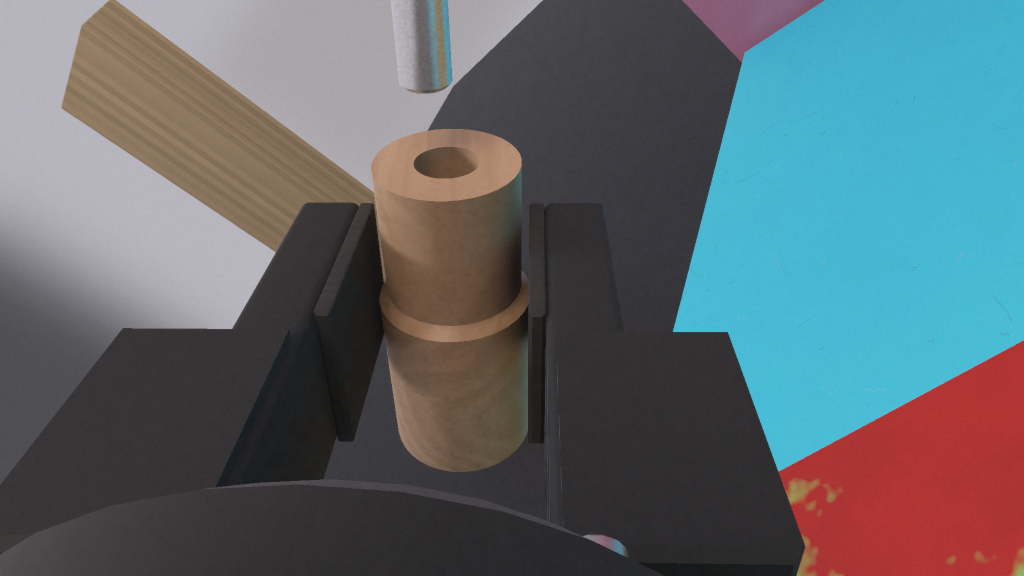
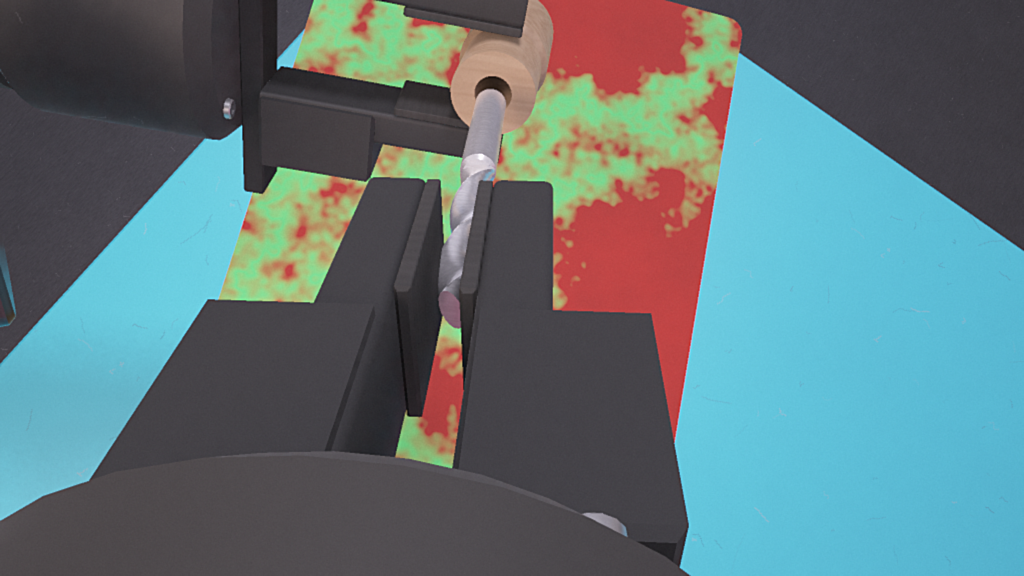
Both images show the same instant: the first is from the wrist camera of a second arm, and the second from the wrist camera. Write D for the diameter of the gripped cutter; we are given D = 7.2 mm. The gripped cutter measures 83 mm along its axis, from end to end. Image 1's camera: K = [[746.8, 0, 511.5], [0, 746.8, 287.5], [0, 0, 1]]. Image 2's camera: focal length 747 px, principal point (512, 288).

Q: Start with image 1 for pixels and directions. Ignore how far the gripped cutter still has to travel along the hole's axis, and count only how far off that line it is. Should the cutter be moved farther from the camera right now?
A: No
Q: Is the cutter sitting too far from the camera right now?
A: Yes
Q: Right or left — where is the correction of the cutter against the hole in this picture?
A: Right
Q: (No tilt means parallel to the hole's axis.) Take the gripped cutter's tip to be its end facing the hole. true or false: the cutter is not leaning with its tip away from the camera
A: true
